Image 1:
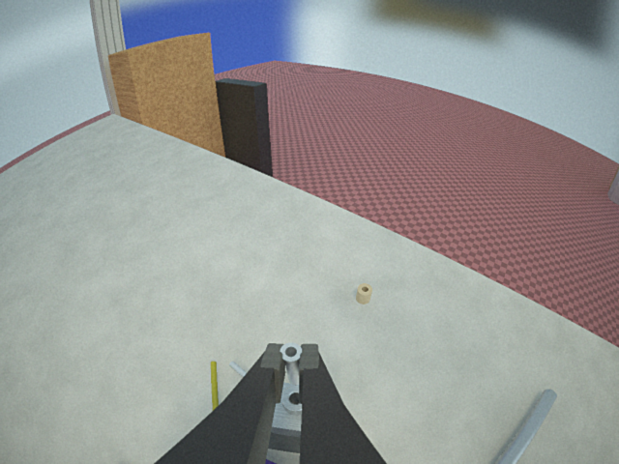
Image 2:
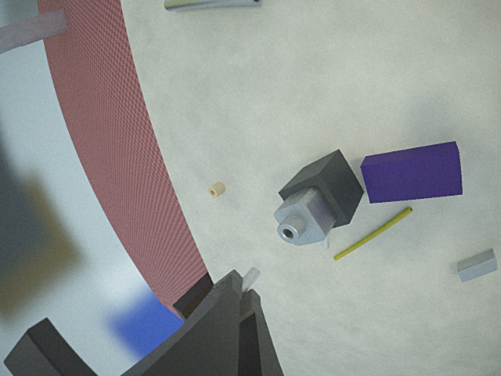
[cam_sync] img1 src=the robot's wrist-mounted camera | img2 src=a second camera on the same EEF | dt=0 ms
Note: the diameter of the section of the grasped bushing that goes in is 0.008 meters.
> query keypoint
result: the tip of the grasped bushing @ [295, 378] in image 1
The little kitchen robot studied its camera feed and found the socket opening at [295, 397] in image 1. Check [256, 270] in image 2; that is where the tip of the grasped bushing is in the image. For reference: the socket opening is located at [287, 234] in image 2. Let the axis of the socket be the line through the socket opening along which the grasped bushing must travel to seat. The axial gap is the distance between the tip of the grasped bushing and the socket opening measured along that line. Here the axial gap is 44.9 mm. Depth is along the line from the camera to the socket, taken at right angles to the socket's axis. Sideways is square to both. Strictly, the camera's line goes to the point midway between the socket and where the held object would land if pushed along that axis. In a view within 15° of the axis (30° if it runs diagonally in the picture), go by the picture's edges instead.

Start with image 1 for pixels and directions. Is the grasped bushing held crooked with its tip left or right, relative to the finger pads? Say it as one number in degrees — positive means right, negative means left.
1
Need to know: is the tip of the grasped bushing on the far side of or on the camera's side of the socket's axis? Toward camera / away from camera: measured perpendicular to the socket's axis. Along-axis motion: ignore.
camera's side
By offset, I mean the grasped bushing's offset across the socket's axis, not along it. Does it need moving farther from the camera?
Yes.
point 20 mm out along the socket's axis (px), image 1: [294, 388]
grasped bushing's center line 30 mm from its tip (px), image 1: [291, 355]
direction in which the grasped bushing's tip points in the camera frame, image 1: [0.02, 0.78, 0.63]
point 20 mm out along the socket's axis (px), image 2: [274, 250]
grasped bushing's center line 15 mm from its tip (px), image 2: [243, 286]
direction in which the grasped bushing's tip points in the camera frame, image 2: [0.58, -0.52, 0.63]
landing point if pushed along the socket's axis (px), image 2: [288, 232]
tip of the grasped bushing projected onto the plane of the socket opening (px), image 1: [297, 400]
